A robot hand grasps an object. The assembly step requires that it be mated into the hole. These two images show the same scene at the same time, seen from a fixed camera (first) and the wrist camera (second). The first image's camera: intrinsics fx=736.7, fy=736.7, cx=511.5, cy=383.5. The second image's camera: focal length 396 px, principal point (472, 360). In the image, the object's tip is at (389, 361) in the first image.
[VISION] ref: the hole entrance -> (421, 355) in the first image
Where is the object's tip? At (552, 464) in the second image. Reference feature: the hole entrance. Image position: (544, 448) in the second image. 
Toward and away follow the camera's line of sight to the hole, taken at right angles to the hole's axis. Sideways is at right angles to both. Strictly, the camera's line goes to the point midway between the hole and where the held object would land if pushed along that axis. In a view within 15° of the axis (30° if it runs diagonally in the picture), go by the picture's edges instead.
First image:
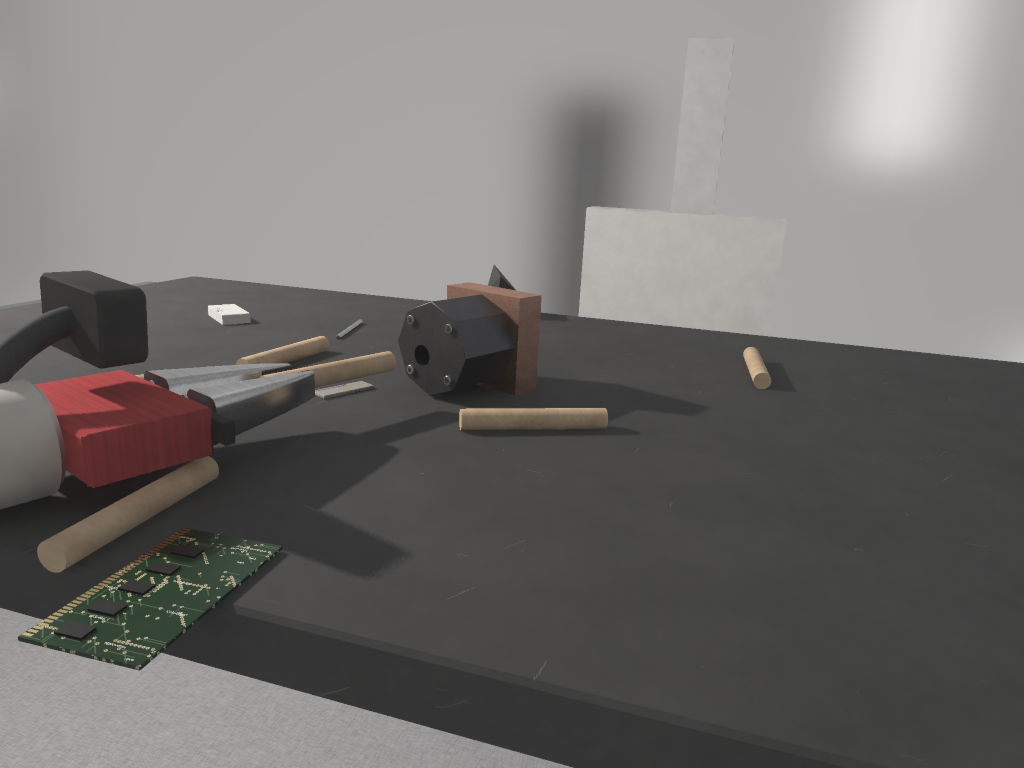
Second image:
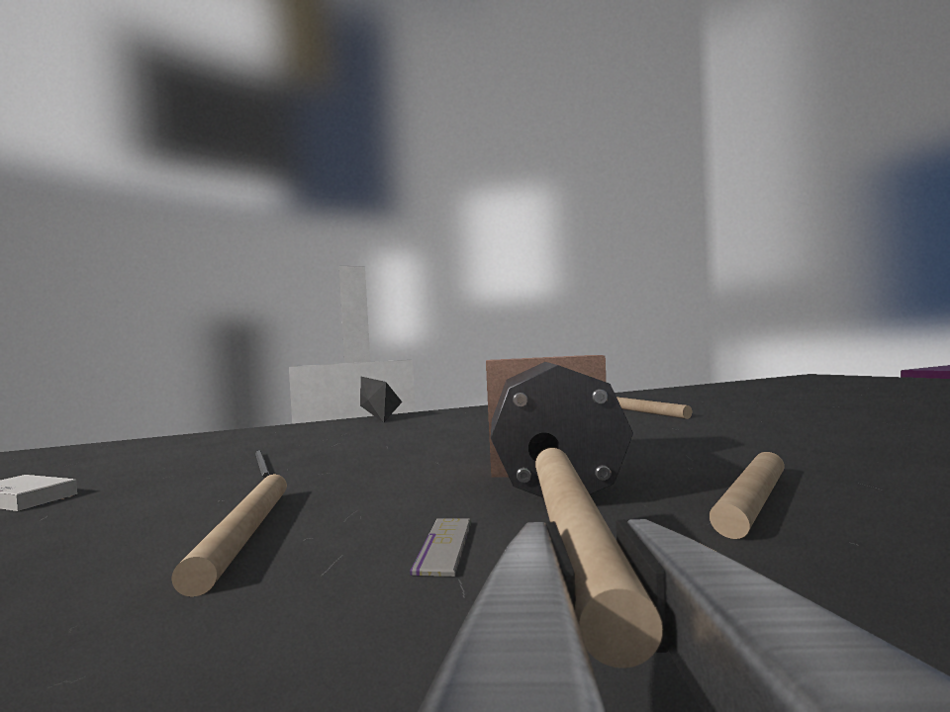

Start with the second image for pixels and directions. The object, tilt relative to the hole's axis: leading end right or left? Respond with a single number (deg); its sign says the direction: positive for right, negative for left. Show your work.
Leading end at (552, 464)
50 mm back along its center line: (574, 518)
If it were straight, that would be at (578, 517)
The difference has a component of 3.2 px left
At about 3.67 px/mm, that's 3.2 / 3.67 = 0.9 mm
Its tail end leans asin(0.9 / 50) = 1° that way, so its leading end points right
=> +1
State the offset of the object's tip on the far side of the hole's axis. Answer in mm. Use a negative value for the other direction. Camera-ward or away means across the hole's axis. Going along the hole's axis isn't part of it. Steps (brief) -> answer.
The second image: leading end at (552, 464), hole at (544, 448)
The first image: leading end at (389, 361), hole at (421, 355)
Let g be the gap along the axis, d the offset away from the second image's camera, and s the offset to the right in the second image
s ≈ 0.3 mm
In the second image it looks 7.0 mm out along the axis: 0.27 g + 0.96 d = 7.0
In the first image it looks 21.6 mm out along the axis: 0.74 g - 0.04 d - 0.67 s = 21.6
Solving: g = 29.4 mm, d = -1.0 mm
=> -1.0
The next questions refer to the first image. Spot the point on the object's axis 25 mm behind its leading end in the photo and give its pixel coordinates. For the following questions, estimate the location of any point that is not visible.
(359, 367)
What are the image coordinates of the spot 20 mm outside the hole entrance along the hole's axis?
(400, 360)
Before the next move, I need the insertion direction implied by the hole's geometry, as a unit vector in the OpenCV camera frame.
[0.64, -0.19, 0.75]
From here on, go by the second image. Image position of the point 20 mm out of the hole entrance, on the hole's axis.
(549, 460)
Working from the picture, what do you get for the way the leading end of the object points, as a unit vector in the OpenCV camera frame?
[0.08, -0.03, 1.00]
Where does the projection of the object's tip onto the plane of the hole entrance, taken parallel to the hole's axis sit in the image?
(544, 446)
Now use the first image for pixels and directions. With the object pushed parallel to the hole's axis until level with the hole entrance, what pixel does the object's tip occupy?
(421, 354)
